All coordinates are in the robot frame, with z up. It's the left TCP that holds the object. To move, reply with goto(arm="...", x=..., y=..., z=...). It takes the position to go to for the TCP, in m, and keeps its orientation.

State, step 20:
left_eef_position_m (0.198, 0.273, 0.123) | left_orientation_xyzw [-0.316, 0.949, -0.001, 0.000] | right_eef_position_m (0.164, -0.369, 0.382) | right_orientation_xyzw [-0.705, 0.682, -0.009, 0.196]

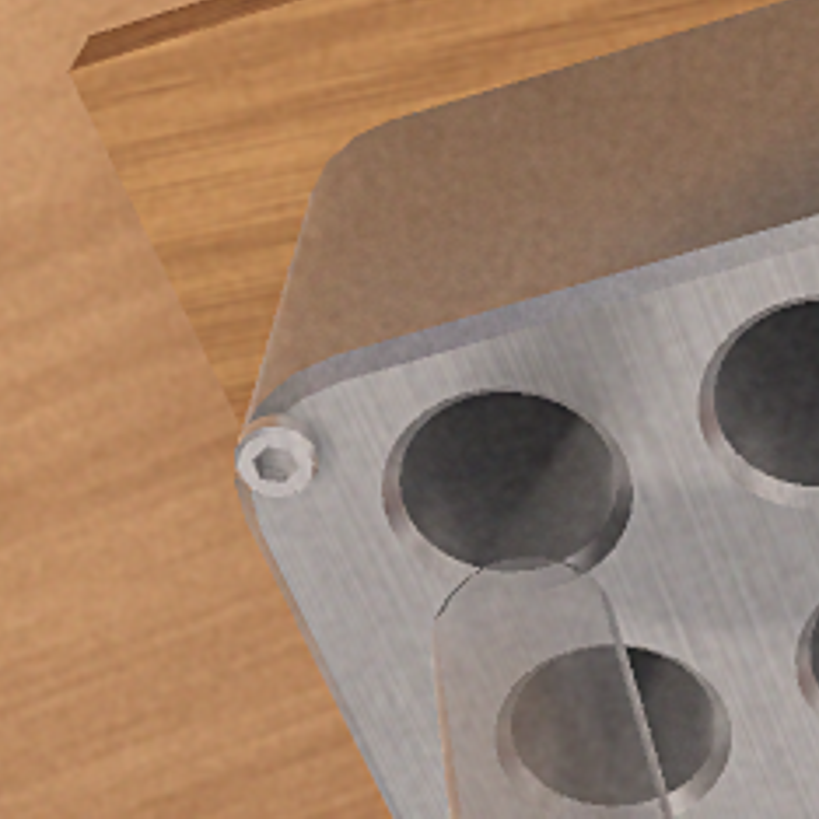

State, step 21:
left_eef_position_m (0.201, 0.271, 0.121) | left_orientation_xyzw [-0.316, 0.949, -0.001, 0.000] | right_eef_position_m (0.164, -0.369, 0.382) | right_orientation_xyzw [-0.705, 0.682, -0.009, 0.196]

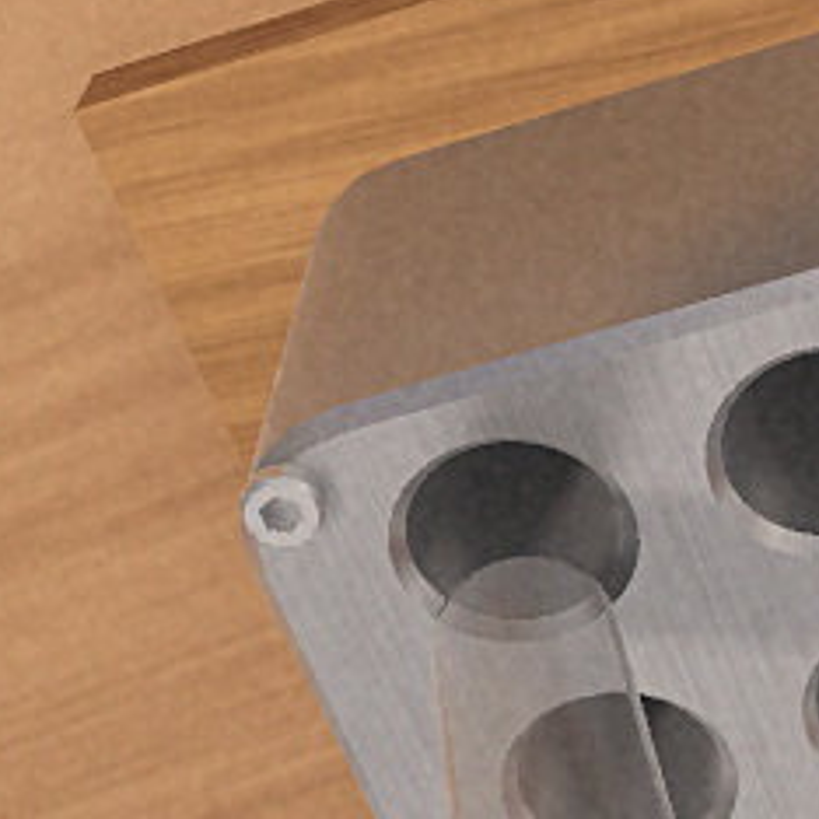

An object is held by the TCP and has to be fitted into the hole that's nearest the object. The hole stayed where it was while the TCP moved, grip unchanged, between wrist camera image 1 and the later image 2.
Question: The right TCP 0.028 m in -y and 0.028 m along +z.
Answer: goto(arm="right", x=0.164, y=-0.397, z=0.410)

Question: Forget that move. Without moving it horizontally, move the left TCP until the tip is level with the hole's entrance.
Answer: goto(arm="left", x=0.201, y=0.271, z=0.111)
